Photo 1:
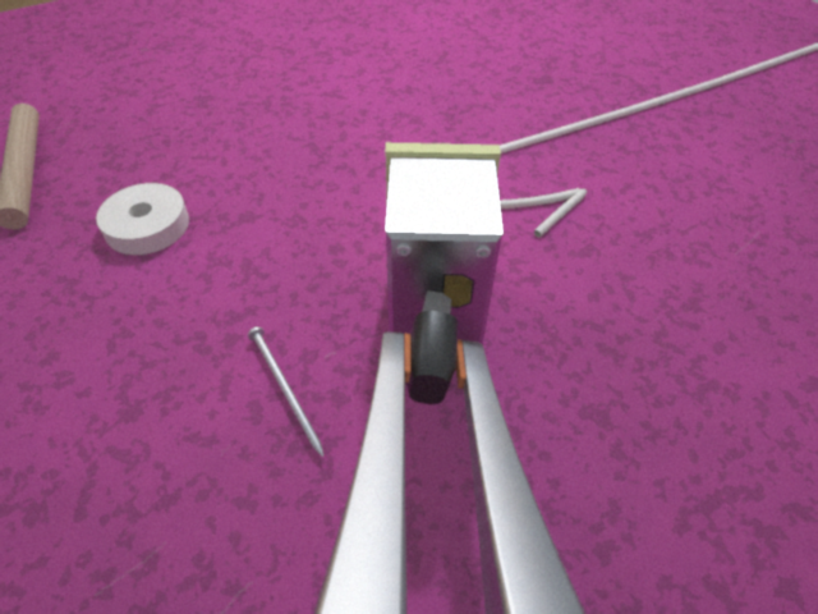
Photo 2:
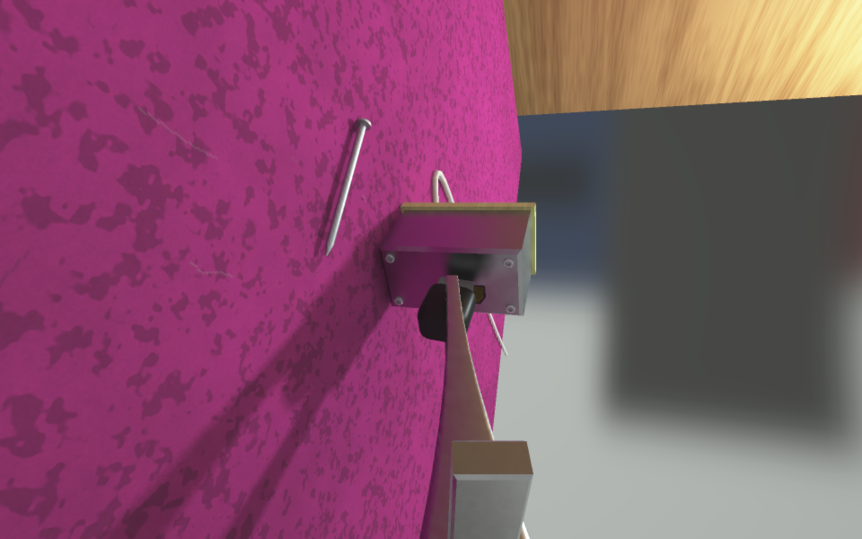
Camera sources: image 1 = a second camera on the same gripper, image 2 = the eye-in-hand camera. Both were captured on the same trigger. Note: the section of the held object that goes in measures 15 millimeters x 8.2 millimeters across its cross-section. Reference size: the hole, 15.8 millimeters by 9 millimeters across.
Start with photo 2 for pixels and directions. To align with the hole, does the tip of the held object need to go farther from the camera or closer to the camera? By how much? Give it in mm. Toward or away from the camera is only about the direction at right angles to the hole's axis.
5.5 mm farther
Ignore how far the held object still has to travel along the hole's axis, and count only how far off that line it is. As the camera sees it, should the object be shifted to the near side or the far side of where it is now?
the far side
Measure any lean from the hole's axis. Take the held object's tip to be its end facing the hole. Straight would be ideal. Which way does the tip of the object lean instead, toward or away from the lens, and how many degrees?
Away from the lens, 4.3°
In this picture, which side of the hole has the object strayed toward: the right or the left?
It has strayed toward the left.
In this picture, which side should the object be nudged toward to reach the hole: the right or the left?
It should be nudged toward the right.
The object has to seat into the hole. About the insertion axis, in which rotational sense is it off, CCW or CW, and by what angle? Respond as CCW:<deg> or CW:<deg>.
CW:7.6
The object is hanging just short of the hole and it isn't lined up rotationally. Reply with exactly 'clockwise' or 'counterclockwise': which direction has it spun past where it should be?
clockwise
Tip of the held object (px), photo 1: (435, 307)
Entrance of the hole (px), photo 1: (457, 291)
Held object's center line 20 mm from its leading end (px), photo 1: (431, 355)
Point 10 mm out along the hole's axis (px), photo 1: (458, 314)
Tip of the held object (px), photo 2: (456, 286)
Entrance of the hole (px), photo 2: (467, 293)
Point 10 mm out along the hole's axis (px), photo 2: (462, 307)
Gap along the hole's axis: 4.6 mm
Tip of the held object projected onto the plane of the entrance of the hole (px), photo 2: (459, 280)
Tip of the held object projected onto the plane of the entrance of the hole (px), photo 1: (435, 296)
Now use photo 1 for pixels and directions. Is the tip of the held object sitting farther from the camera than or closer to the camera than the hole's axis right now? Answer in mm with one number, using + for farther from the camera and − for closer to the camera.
2.5
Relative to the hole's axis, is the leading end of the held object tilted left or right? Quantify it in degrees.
3.9° right
